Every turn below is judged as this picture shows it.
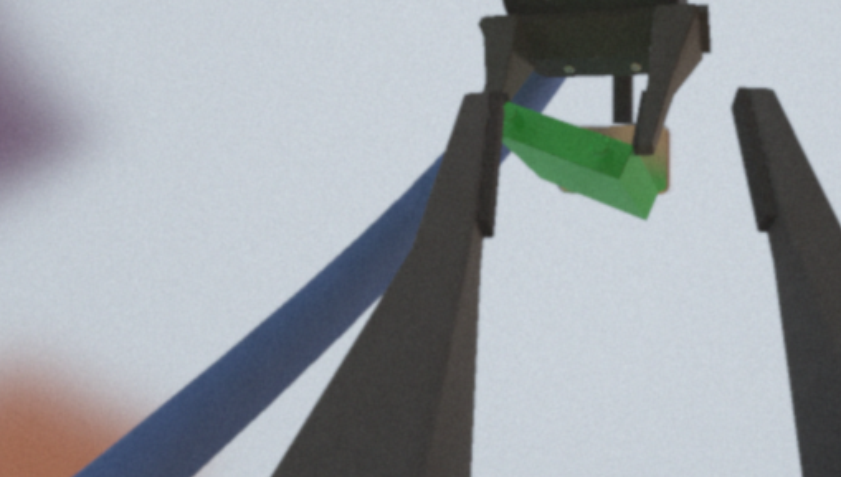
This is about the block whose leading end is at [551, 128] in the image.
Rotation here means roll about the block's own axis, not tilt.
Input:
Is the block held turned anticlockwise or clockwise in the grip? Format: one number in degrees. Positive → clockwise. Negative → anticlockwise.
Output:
19.3
